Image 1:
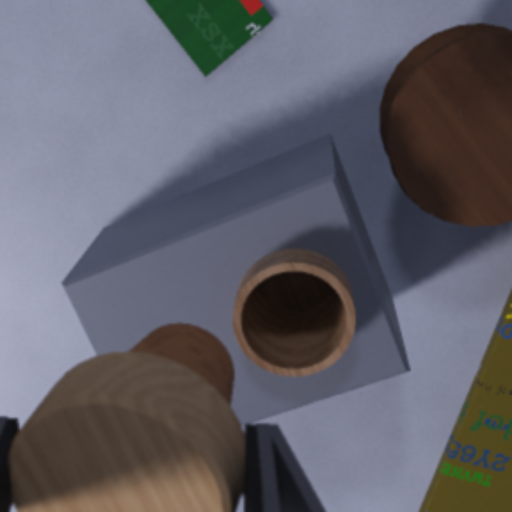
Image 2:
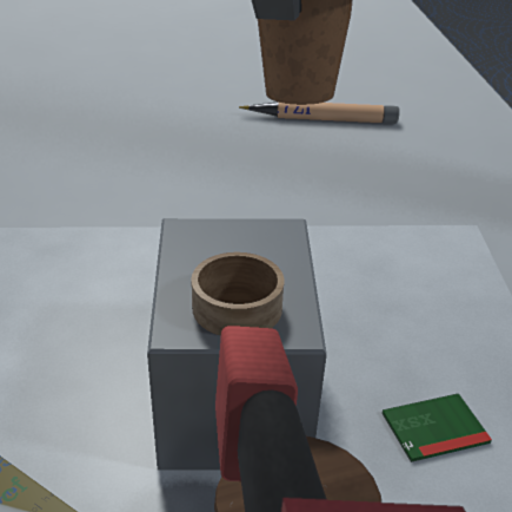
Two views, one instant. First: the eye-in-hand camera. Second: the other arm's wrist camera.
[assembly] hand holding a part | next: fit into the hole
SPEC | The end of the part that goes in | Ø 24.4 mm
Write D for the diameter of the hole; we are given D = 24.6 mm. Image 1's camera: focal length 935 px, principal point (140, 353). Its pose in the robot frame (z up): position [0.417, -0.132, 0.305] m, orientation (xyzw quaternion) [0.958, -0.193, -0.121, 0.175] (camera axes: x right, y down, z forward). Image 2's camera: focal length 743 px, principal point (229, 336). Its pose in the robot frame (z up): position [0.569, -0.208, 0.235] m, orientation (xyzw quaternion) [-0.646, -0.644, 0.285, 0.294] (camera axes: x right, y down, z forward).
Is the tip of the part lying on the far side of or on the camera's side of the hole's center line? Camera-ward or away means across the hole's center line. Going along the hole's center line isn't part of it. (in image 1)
camera's side
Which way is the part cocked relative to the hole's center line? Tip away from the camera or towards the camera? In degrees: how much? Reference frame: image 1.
5° towards
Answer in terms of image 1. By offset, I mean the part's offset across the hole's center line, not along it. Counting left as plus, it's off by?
20 mm
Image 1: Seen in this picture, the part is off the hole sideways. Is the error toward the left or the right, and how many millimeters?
Toward the left, 20 mm
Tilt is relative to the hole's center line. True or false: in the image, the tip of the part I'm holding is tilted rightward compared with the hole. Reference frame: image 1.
True
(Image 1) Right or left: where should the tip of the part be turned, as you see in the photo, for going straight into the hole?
left
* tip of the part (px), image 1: (184, 369)
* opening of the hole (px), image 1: (293, 321)
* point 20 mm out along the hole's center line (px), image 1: (291, 353)
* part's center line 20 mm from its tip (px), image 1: (155, 424)
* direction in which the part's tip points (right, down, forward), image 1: [0.28, -0.44, 0.86]
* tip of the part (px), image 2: (299, 94)
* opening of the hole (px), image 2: (237, 279)
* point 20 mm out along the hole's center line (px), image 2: (239, 223)
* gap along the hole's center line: 53 mm
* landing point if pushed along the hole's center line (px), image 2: (287, 252)
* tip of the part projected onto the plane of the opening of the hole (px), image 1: (211, 280)
